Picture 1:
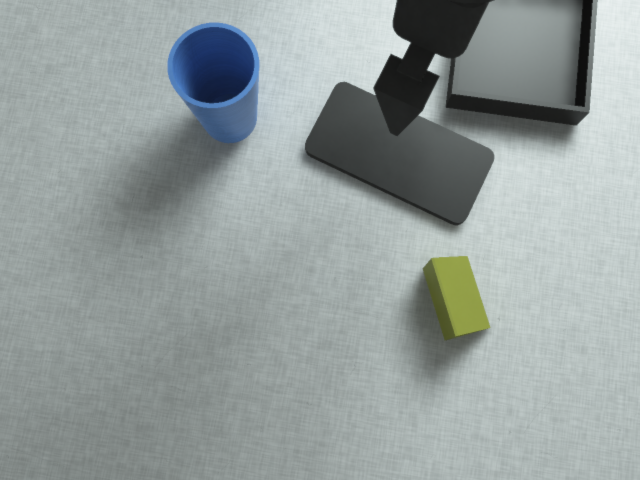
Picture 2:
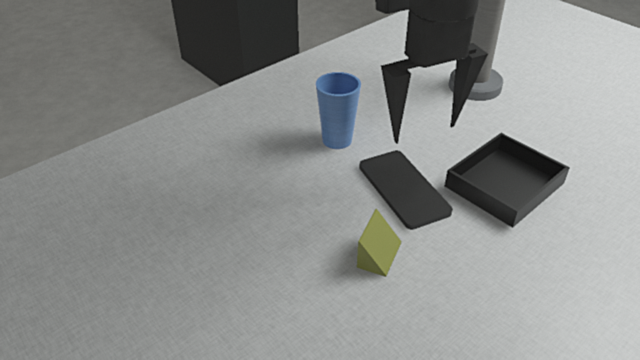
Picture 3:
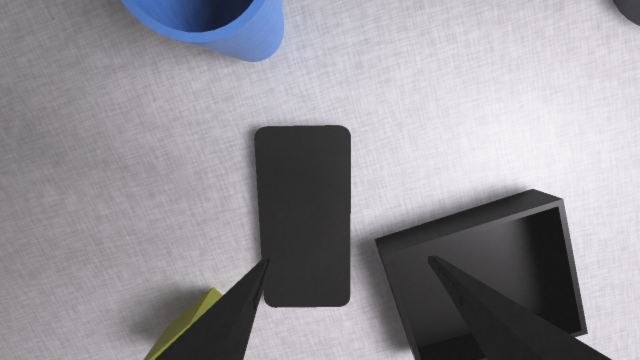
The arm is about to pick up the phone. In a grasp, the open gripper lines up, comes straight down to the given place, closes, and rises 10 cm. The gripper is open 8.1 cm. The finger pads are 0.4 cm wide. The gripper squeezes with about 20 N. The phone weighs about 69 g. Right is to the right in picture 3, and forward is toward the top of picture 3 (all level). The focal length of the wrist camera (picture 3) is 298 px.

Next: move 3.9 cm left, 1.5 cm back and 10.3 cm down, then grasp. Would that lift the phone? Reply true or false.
false
